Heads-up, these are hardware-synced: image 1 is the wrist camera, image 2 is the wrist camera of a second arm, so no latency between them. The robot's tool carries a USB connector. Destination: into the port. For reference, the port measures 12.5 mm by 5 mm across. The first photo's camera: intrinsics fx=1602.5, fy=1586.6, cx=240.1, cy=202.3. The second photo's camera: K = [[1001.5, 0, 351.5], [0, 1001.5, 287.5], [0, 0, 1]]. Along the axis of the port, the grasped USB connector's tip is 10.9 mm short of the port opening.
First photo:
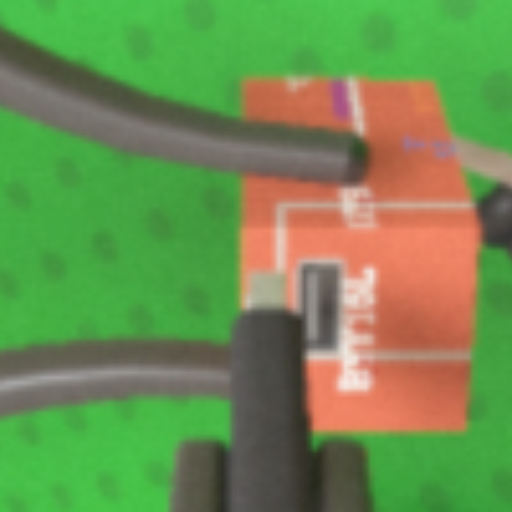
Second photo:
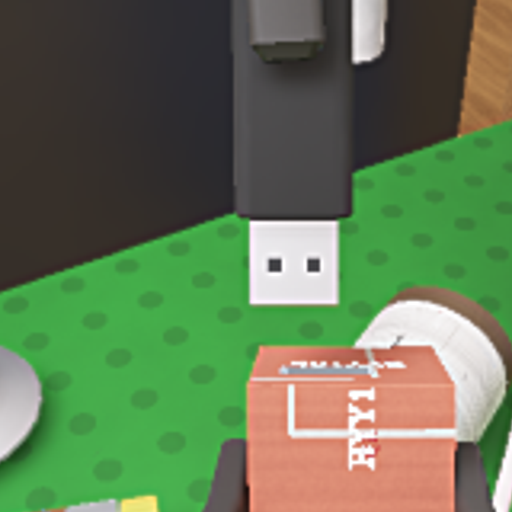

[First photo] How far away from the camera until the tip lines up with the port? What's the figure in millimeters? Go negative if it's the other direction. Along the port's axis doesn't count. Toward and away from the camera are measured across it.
4.9
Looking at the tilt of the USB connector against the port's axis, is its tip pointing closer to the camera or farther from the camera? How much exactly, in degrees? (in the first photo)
0.0 degrees
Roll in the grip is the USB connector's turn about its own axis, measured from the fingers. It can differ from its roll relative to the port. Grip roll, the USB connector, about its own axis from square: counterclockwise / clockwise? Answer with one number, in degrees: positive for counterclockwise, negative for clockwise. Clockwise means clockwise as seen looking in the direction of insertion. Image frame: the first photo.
0.0
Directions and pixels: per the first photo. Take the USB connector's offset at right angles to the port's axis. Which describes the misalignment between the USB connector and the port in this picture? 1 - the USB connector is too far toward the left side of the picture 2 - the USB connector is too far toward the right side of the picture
1
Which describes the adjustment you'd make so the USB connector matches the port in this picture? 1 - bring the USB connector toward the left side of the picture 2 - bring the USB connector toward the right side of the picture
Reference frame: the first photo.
2
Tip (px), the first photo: [266, 317]
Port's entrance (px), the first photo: [319, 308]
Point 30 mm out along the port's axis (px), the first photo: [331, 439]
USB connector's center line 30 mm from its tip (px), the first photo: [269, 459]
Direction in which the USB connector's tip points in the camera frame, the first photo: [0.00, -0.41, 0.91]
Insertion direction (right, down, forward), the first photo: [0.00, -0.41, 0.91]
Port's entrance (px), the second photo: [326, 370]
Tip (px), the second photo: [294, 304]
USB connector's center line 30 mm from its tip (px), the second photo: [293, 84]
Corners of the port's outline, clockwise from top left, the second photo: [284, 367], [368, 366], [370, 373], [283, 374]
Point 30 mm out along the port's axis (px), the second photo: [326, 164]
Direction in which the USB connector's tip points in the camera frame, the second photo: [0.00, 0.99, 0.13]
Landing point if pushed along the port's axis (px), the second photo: [295, 380]
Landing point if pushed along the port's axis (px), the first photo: [265, 275]
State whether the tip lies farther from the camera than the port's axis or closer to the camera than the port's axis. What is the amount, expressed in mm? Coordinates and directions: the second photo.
Closer, 6.7 mm
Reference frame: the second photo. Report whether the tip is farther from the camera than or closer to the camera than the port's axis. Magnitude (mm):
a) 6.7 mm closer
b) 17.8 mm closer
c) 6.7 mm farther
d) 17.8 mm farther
a
